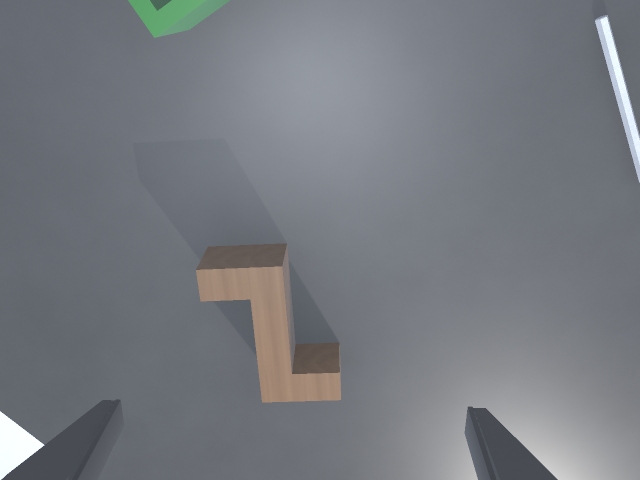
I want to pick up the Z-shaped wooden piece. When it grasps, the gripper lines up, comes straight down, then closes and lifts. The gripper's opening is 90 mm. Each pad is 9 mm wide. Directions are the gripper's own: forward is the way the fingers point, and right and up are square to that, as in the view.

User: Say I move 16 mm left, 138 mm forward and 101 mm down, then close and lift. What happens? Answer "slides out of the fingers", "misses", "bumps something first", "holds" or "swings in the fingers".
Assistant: misses
